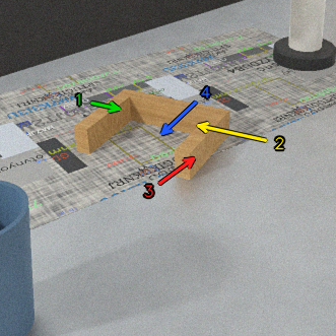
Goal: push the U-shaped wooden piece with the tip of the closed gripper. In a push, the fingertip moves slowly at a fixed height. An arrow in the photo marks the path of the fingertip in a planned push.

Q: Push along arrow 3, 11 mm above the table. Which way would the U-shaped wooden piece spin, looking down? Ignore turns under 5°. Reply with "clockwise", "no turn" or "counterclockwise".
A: counterclockwise
